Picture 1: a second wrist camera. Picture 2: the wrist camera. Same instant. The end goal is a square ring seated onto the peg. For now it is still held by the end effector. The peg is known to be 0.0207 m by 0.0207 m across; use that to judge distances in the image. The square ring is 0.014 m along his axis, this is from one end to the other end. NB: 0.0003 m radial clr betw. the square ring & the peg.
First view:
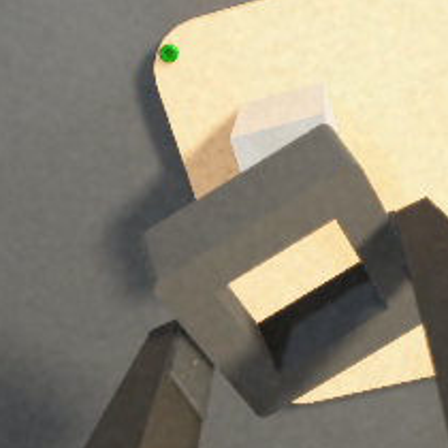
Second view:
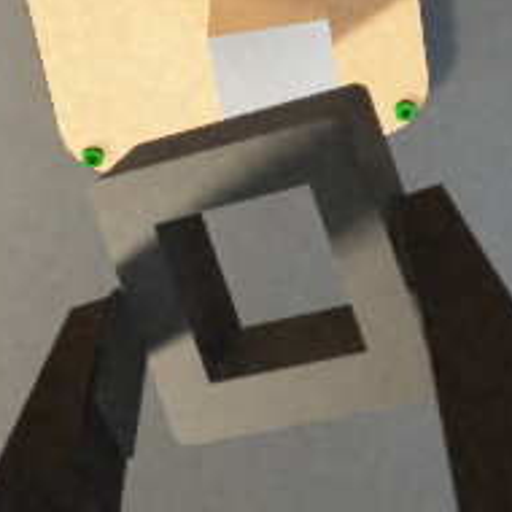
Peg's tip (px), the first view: (289, 170)
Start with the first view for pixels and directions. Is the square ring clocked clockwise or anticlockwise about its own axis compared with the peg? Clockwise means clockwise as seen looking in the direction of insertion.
Anticlockwise
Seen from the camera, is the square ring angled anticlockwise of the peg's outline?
Yes
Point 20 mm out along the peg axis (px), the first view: (286, 204)
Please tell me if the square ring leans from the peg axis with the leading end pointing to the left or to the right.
Left
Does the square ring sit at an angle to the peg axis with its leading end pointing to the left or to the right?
Left
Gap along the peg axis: 42.3 mm
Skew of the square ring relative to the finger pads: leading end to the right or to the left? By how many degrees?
Left, 10 degrees
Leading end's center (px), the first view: (281, 252)
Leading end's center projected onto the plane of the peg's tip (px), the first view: (290, 171)
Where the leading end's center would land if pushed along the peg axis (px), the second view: (276, 81)
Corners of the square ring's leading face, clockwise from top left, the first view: (135, 235), (327, 118), (409, 266), (242, 366)
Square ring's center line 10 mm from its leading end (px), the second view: (267, 271)
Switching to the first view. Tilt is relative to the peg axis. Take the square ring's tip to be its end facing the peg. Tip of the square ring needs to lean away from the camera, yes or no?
Yes
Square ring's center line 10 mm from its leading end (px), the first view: (298, 285)
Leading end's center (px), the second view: (286, 237)
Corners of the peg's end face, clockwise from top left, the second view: (207, 37), (328, 19), (344, 125), (227, 143)
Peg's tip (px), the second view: (276, 82)
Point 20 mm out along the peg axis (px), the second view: (281, 146)
